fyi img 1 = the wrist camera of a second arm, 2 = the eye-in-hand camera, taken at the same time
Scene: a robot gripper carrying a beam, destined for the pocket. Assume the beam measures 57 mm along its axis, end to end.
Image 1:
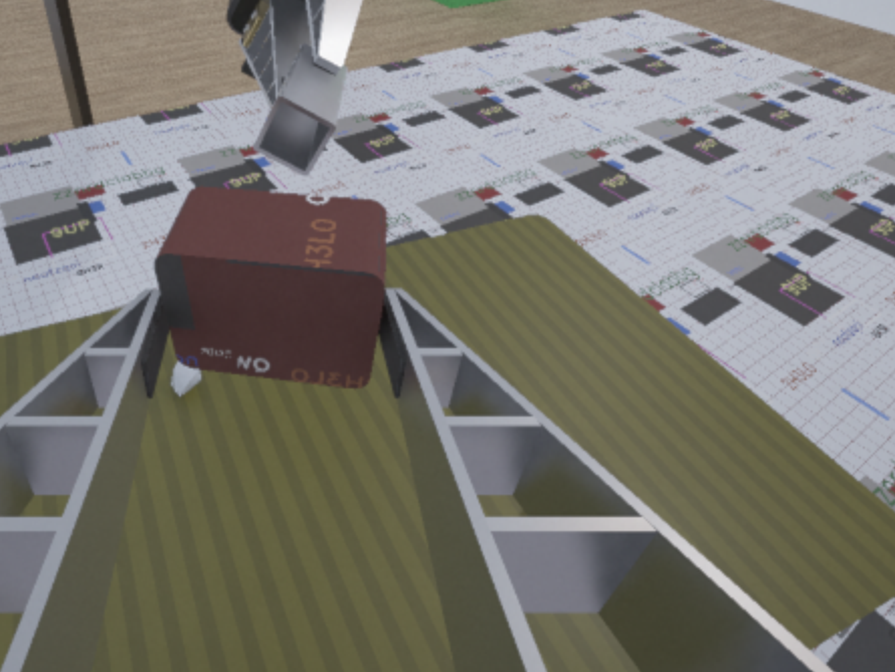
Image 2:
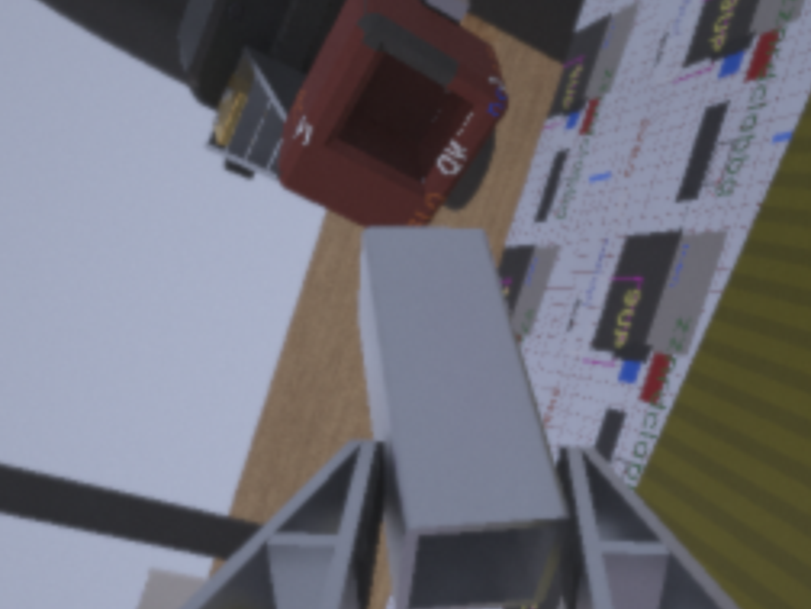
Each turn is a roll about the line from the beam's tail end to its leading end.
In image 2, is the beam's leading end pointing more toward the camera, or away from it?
away

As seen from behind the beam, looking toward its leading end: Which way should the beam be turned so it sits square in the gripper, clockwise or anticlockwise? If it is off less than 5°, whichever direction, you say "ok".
anticlockwise

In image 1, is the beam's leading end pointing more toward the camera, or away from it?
toward

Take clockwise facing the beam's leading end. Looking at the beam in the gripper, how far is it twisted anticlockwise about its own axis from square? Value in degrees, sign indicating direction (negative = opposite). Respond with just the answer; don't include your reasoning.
7
